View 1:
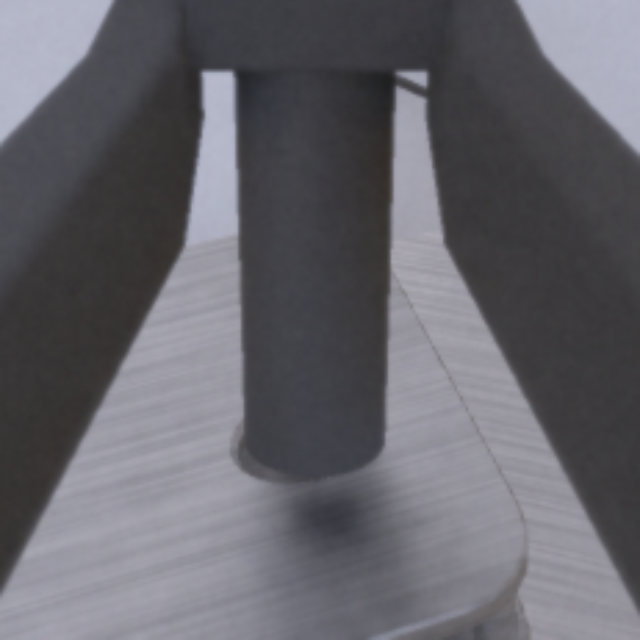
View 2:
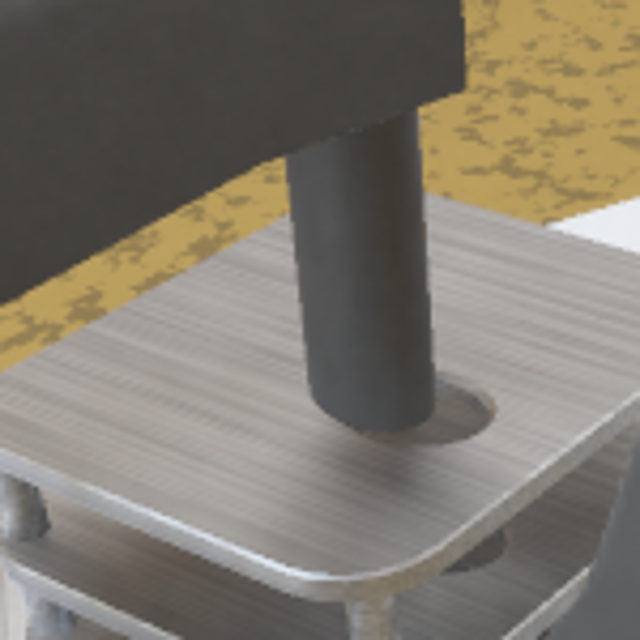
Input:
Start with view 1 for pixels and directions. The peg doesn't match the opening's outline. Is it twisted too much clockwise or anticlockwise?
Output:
clockwise
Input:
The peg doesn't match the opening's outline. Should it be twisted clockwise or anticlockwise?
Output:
anticlockwise
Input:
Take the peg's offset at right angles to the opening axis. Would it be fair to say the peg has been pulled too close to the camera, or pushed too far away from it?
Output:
pulled
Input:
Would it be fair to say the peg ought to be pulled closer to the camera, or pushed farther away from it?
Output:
pushed
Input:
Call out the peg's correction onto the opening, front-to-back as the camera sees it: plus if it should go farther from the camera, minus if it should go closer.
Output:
+5.6 mm
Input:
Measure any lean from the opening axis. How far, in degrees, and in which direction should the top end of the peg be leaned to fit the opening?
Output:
5.4° to the left
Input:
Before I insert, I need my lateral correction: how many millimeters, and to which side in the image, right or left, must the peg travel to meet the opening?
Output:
0.8 mm, left
